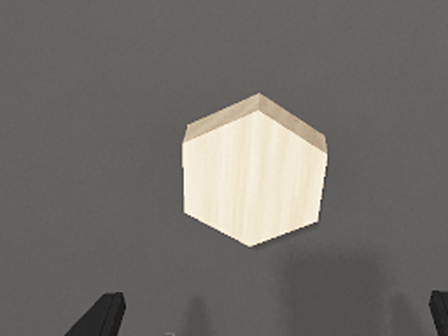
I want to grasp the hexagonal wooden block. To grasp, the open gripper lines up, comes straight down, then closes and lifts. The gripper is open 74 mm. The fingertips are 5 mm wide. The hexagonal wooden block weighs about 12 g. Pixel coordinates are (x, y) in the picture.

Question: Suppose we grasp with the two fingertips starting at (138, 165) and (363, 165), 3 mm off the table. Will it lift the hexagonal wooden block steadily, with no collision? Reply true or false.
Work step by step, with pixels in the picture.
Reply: Way in: clear.
The fingers overlap it by 10 mm from their tips.
Width at the pads: 43 mm
Once gripped, the pads press on it about 5° from head-on.
Weight: about 12 g
Center of mass: (254, 174), 1 mm horizontally from the middle of where it's gripped
The pads can hold that.
Answer: true
